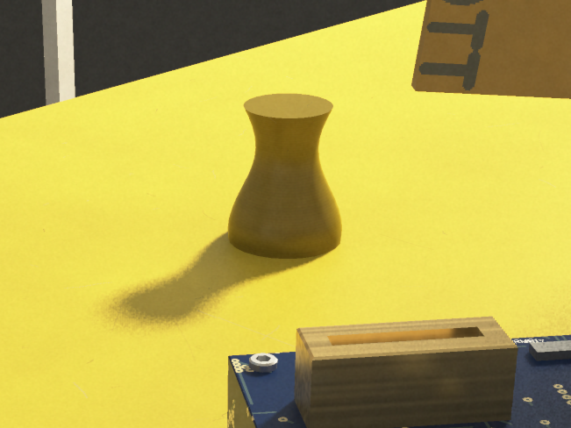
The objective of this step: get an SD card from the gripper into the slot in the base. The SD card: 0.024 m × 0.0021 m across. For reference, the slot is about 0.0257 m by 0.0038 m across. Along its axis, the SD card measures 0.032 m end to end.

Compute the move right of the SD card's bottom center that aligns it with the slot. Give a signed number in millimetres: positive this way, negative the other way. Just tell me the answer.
-10
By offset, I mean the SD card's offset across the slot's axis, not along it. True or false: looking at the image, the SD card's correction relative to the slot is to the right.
False
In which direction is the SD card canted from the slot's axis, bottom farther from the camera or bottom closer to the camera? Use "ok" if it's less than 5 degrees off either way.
ok
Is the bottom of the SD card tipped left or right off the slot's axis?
left
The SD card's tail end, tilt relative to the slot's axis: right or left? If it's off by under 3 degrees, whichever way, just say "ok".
right
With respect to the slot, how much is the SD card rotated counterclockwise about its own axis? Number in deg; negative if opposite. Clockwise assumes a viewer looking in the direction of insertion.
0
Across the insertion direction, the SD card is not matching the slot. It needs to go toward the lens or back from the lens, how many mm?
Back from the lens, 11 mm.
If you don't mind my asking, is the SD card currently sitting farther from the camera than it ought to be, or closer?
closer
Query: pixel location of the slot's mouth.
(405, 336)
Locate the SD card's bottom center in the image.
(492, 93)
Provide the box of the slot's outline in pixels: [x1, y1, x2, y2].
[326, 326, 484, 345]
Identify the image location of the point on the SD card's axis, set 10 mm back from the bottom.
(506, 26)
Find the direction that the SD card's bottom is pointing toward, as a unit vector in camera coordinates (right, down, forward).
[-0.08, 0.88, 0.48]
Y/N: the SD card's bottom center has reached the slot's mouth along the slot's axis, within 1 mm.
no
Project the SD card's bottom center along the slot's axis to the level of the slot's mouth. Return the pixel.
(468, 368)
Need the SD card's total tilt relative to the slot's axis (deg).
7 degrees
